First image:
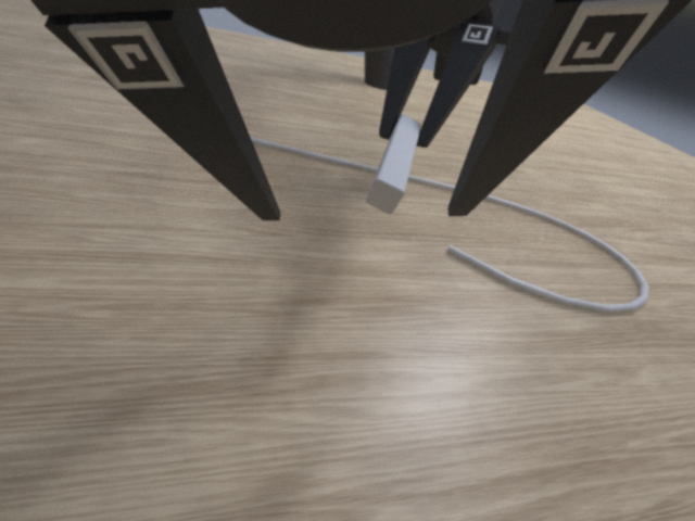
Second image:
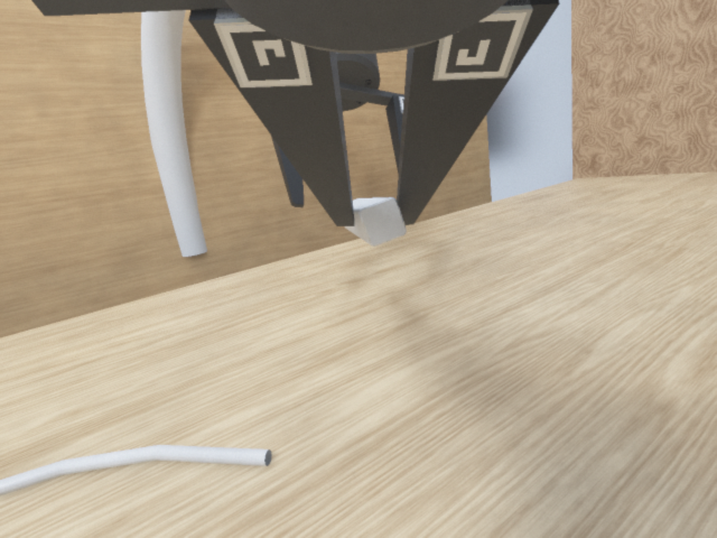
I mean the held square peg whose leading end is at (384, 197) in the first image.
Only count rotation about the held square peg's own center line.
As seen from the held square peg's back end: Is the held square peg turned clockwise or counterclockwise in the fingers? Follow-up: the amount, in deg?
counterclockwise, 19°
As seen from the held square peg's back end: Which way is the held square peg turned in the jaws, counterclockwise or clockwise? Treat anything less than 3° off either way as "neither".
counterclockwise
